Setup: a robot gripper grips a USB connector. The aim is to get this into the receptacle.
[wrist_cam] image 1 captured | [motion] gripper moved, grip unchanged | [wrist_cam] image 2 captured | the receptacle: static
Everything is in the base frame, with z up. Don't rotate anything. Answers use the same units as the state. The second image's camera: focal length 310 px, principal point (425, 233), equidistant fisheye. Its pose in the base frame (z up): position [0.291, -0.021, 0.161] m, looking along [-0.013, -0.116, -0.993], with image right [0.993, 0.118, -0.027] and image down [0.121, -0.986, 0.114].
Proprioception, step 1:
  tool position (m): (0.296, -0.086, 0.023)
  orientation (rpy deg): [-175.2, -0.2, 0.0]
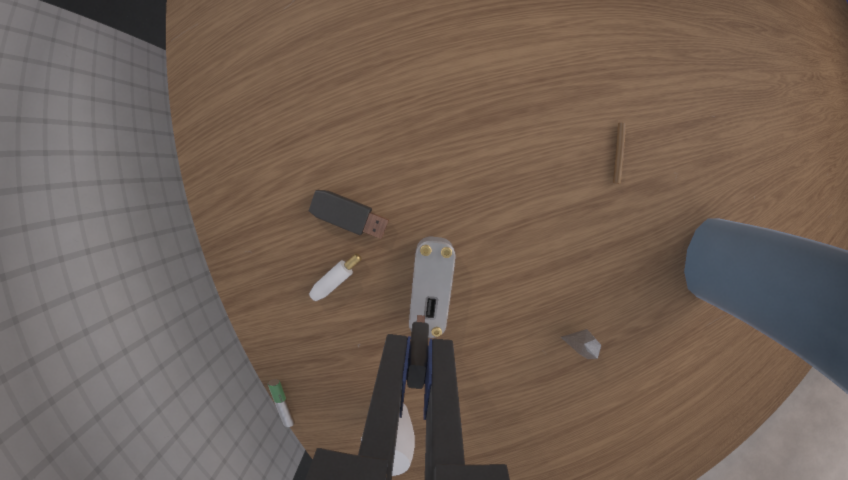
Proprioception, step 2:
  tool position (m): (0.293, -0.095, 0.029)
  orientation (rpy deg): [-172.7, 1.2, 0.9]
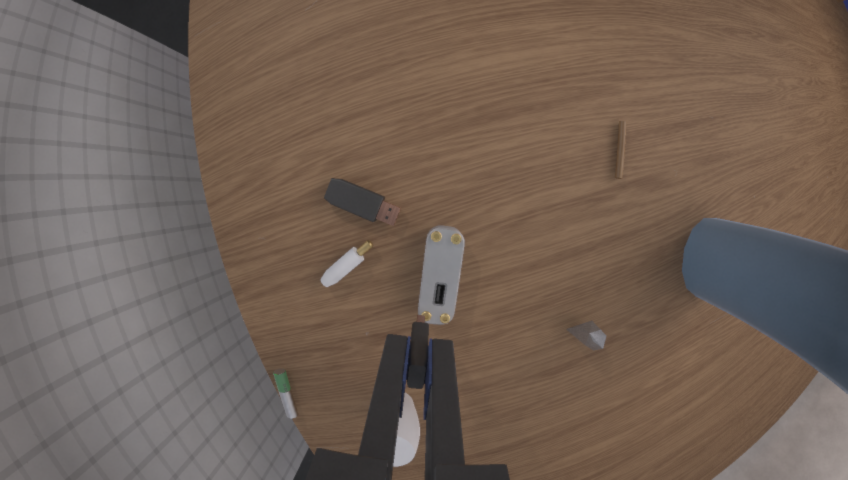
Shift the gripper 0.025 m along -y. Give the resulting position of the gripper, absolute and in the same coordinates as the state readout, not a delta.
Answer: (0.293, -0.120, 0.029)
